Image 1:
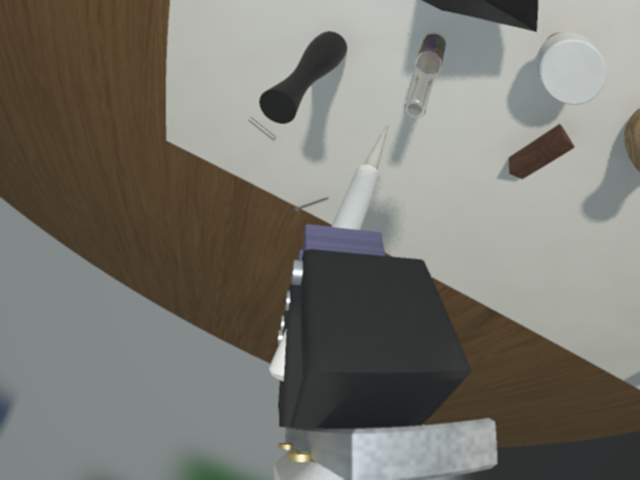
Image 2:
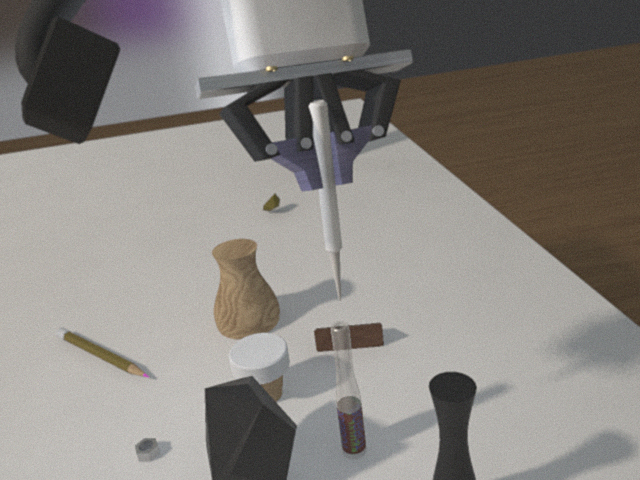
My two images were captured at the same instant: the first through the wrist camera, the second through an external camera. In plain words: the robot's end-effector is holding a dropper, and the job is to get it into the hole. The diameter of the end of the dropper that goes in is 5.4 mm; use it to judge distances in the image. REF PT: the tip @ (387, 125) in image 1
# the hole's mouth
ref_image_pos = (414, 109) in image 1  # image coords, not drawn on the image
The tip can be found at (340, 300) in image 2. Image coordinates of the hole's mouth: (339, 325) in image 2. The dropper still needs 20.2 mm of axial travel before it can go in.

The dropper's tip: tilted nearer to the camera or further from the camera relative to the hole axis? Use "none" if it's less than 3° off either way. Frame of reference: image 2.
none

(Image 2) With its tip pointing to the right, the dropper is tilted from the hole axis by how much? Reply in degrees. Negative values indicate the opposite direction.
0

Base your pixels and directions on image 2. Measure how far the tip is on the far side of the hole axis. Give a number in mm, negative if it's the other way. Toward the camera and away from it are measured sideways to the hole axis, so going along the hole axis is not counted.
-8.3

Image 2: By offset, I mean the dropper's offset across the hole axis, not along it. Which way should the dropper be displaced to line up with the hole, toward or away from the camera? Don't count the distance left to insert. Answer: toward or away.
away

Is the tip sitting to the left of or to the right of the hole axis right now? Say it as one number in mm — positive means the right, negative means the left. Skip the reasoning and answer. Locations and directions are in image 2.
1.7

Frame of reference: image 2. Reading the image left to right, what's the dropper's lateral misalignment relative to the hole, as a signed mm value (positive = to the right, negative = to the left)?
+1.7 mm

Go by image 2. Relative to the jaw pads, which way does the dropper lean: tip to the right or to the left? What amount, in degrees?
2° right
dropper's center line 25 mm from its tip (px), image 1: (371, 165)
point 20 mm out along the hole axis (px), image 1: (406, 135)
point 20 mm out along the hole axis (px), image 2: (335, 292)
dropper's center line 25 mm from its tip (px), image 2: (334, 255)
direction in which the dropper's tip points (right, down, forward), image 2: [0.11, 0.89, 0.43]
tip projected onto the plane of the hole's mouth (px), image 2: (344, 334)
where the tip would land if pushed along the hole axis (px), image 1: (397, 100)

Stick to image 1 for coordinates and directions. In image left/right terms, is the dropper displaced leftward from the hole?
Yes

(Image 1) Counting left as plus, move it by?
-8.4 mm

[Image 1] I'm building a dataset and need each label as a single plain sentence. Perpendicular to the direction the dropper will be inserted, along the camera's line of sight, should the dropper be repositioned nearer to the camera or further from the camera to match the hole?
It should be repositioned further from the camera.

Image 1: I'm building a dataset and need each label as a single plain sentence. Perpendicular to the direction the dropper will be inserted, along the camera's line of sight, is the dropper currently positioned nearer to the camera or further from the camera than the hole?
It is positioned nearer to the camera.
